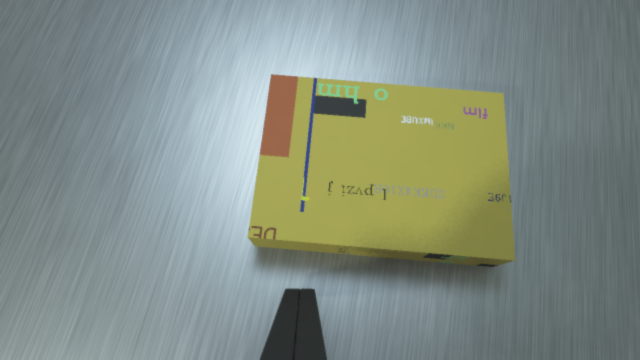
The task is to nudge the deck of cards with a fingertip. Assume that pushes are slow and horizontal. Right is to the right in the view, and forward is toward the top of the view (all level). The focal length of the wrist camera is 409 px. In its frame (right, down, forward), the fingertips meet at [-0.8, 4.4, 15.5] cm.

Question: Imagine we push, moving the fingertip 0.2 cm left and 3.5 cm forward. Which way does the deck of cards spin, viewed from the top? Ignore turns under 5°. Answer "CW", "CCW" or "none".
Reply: CW
